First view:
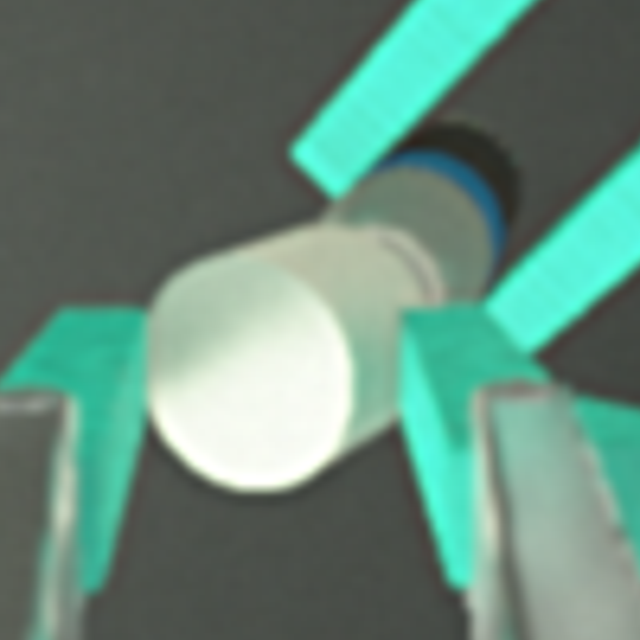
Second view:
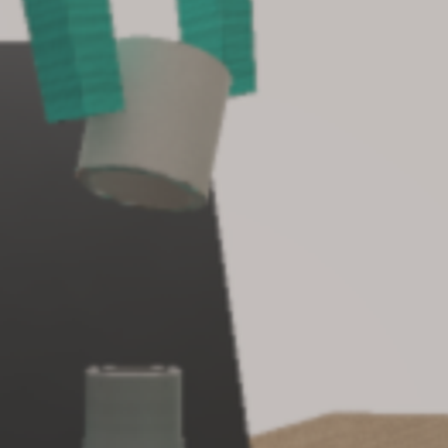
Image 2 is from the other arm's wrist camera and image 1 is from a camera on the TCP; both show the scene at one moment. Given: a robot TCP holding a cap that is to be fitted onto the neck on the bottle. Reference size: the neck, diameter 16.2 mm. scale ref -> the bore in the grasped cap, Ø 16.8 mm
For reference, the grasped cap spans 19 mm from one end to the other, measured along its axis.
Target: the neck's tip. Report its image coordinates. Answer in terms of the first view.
(373, 295)
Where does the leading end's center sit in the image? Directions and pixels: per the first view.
(334, 331)
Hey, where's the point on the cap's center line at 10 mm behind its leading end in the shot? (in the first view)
(289, 352)
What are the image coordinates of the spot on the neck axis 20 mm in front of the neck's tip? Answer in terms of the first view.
(346, 333)
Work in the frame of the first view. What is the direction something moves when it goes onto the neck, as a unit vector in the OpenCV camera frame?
[0.19, -0.23, 0.95]
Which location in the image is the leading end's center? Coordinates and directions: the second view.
(141, 190)
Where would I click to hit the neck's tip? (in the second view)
(133, 369)
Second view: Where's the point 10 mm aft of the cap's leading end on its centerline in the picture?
(153, 127)
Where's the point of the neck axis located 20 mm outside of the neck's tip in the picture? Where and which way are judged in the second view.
(133, 246)
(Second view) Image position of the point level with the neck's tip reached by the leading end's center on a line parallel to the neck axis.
(141, 370)
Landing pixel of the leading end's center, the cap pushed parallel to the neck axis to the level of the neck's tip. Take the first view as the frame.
(376, 277)
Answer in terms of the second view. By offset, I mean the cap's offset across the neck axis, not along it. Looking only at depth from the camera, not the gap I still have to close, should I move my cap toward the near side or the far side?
Toward the far side.
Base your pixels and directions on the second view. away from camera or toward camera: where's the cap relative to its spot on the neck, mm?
toward camera, 2 mm
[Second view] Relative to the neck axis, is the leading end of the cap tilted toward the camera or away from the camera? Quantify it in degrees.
Toward, 11°
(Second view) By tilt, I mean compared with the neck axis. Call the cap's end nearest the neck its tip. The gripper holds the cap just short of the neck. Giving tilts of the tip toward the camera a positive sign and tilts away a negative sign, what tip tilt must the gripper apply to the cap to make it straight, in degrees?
-11°
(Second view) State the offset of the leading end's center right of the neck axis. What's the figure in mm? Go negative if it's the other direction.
1
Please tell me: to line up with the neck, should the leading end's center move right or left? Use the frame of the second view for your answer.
Left
